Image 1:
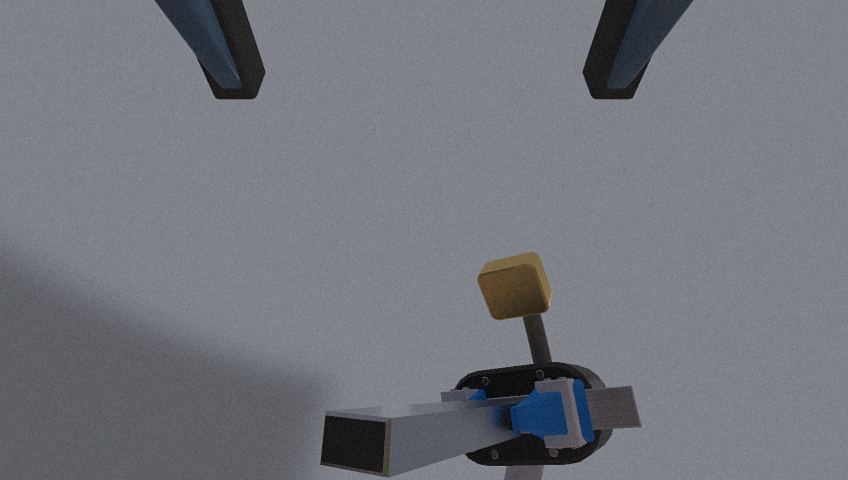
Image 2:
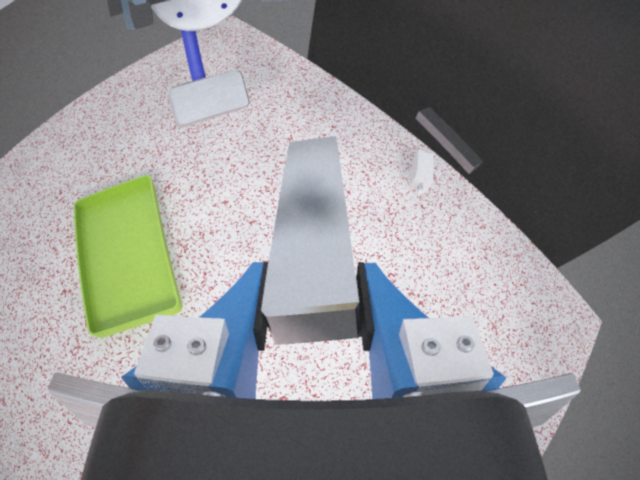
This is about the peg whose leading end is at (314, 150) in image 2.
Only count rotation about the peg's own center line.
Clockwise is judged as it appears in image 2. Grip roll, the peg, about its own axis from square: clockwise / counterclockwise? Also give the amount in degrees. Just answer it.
8° counterclockwise

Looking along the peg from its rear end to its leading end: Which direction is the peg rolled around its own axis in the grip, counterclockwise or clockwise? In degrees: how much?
8° counterclockwise

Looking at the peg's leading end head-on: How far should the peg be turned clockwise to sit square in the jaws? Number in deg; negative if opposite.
-8

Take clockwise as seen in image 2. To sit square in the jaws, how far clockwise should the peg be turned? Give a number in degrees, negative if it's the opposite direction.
8

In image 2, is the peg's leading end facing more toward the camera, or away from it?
Away
